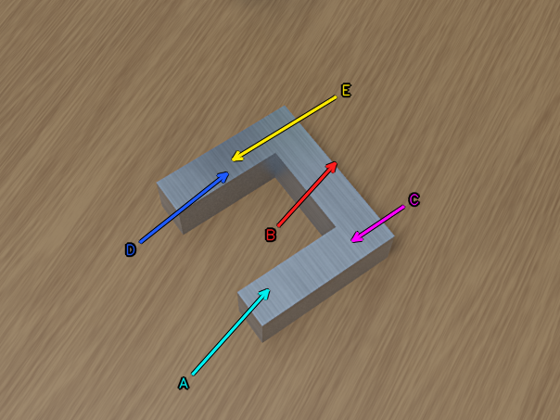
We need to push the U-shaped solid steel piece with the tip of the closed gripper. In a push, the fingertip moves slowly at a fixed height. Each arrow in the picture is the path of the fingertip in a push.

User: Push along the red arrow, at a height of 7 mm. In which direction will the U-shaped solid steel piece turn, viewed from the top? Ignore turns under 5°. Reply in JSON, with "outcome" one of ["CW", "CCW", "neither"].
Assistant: {"outcome": "neither"}
